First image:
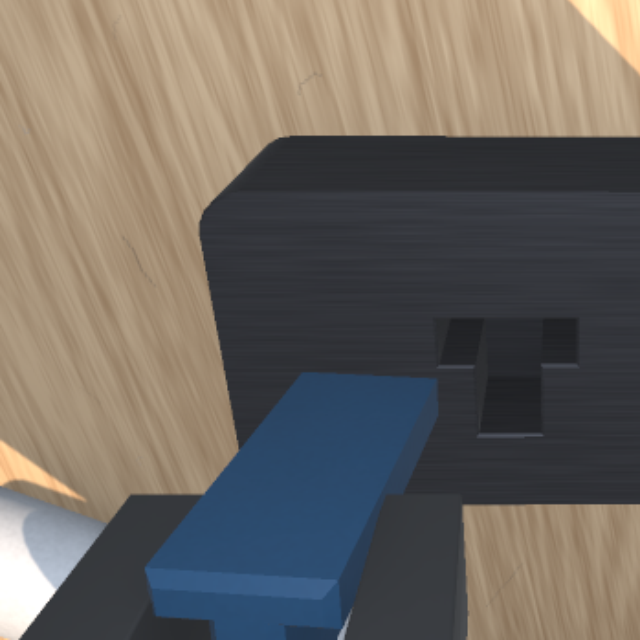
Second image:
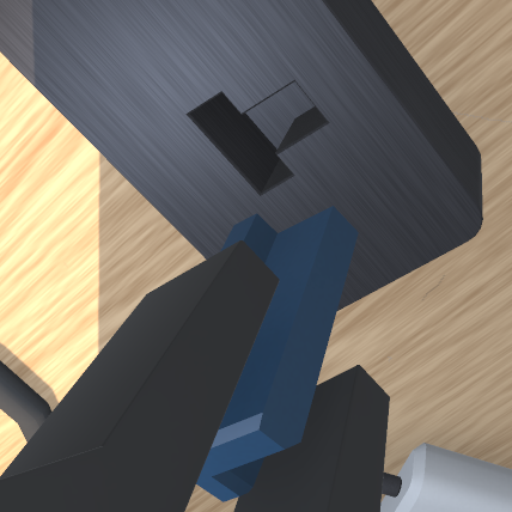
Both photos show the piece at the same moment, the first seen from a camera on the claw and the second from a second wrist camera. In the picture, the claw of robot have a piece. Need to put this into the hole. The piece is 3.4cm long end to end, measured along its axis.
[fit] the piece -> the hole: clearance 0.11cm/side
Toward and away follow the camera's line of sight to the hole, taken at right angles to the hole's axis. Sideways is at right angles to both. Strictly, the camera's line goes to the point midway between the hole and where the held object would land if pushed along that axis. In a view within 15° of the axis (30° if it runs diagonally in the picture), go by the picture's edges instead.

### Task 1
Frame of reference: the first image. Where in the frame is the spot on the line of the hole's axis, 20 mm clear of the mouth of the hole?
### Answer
(495, 488)
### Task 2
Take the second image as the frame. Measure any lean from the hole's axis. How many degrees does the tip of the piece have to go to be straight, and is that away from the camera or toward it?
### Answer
8°, away from the camera
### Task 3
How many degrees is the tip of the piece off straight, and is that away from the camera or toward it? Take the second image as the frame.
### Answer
8°, toward the camera
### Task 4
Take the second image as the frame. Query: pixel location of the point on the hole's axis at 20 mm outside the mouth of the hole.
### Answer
(223, 198)
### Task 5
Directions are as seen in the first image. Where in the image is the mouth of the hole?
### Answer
(508, 379)
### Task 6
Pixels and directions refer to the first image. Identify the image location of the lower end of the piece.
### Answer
(375, 430)
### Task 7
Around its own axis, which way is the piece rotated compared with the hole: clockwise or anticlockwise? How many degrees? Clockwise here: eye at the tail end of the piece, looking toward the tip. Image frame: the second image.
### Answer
0°
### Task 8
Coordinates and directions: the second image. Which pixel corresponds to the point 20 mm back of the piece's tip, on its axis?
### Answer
(266, 346)
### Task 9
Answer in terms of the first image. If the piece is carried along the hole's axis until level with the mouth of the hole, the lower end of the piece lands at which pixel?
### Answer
(393, 377)
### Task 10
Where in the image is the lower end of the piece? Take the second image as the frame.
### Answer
(307, 233)
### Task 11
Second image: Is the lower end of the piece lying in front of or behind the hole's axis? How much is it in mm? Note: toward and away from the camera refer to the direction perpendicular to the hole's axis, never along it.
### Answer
7.2 mm behind
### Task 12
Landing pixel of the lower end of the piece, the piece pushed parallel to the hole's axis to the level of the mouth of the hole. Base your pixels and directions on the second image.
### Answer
(322, 195)
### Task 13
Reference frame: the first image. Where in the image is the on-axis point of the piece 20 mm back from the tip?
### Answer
(310, 546)
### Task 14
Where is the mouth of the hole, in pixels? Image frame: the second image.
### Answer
(267, 129)
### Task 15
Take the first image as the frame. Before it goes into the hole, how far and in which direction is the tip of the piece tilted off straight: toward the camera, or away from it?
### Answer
5° away from the camera
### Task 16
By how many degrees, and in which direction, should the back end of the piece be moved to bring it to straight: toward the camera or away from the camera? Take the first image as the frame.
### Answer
5°, away from the camera
